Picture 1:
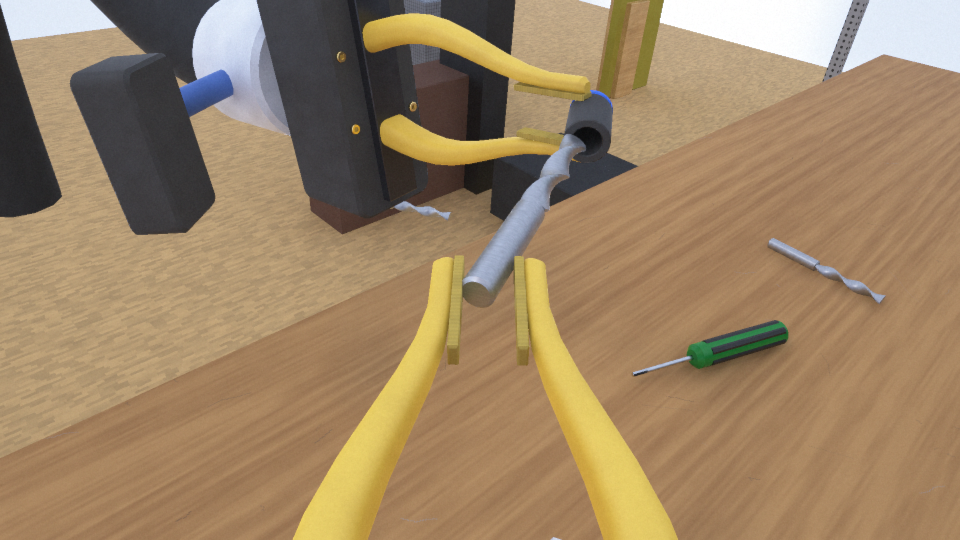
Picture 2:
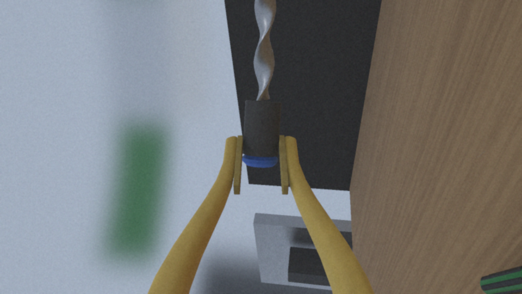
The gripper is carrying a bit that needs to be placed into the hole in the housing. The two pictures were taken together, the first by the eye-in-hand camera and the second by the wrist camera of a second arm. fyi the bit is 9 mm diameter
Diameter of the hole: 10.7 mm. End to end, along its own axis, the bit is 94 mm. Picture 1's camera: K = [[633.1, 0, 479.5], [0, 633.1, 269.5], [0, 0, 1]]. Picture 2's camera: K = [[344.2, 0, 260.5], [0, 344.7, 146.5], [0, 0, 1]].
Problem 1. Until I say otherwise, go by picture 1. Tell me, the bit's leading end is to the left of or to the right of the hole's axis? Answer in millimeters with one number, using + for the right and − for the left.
-3.8
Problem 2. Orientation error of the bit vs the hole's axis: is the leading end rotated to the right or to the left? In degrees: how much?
10° right
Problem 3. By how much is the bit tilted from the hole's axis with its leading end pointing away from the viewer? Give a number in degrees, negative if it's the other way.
1
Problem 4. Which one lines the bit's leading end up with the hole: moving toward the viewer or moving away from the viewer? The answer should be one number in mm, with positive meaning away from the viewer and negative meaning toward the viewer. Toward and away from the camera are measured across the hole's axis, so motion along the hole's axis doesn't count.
-0.4
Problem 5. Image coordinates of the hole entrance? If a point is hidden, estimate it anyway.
(586, 141)
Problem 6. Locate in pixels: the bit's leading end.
(575, 142)
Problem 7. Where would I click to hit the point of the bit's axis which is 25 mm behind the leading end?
(555, 172)
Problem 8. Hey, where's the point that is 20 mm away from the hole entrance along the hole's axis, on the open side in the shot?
(582, 167)
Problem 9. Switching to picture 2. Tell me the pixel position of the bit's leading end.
(263, 99)
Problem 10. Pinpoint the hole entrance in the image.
(263, 101)
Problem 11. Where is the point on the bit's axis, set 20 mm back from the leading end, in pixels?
(264, 52)
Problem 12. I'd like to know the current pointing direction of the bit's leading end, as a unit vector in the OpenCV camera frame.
[-0.02, 0.95, 0.31]
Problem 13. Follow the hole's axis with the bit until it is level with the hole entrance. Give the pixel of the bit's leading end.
(263, 101)
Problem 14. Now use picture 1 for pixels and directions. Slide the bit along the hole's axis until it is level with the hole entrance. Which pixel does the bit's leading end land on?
(575, 141)
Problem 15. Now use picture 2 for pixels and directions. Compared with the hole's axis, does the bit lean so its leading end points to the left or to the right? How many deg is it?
2° right
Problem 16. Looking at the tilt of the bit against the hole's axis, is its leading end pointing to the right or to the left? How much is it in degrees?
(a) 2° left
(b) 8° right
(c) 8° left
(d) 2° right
d
